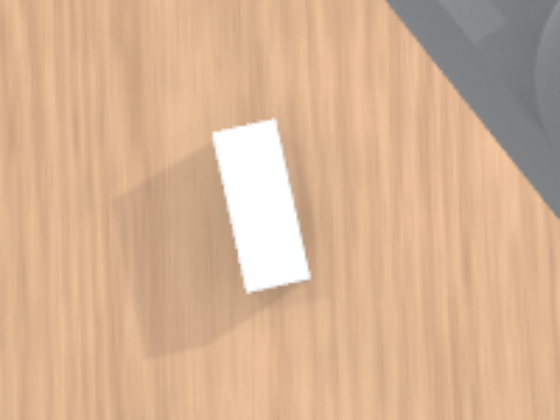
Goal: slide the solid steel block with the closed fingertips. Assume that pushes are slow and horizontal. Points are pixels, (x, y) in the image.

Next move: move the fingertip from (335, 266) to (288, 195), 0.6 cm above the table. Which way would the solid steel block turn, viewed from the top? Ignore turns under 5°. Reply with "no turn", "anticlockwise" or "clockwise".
no turn
